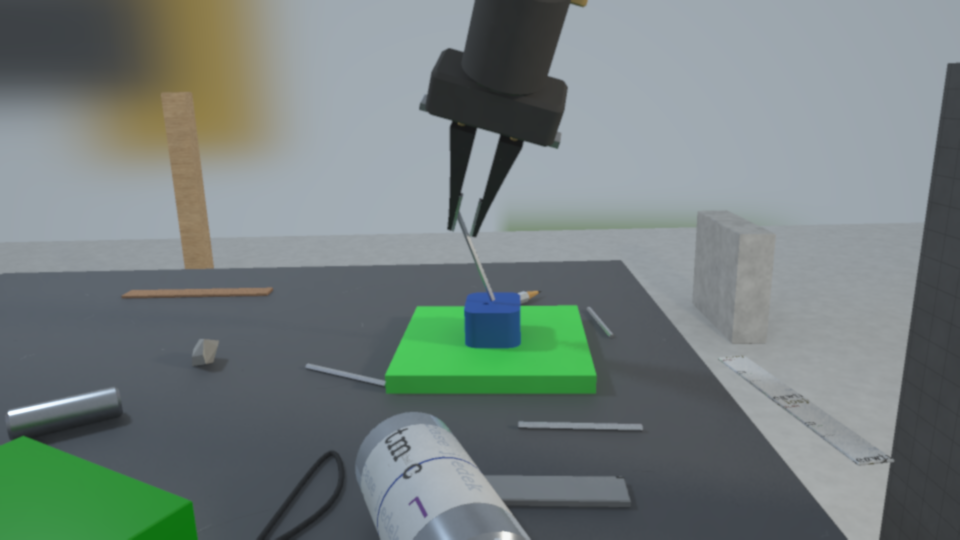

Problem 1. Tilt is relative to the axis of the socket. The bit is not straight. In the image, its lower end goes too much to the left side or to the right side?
right
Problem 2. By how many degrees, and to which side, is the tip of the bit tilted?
20.2° to the right
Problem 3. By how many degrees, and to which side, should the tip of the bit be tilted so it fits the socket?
20.2° to the left
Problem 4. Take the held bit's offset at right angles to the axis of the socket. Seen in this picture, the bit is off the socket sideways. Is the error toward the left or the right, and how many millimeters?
Toward the right, 5 mm
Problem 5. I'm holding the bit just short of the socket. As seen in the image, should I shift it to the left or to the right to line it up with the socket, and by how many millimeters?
To the left, 5 mm
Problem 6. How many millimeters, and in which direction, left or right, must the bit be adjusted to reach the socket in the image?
5 mm, left
